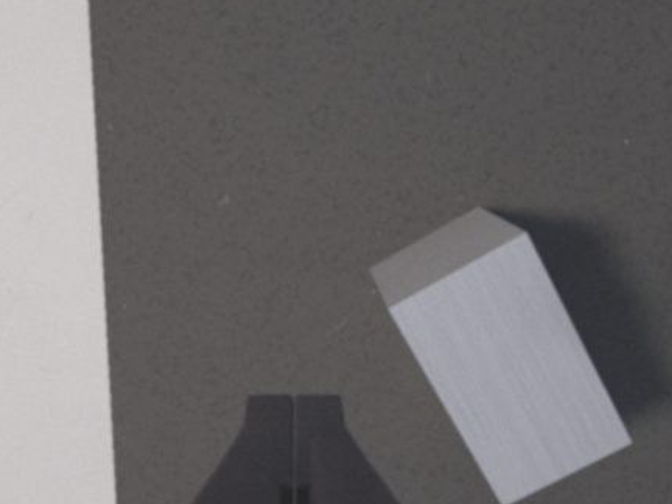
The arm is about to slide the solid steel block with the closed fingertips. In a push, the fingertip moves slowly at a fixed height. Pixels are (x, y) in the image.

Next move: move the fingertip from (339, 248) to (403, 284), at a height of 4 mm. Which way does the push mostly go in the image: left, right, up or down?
right

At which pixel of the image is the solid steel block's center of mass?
(490, 348)

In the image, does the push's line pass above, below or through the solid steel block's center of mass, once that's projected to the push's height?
Through it

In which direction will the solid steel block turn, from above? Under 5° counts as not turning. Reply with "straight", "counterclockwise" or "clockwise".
straight
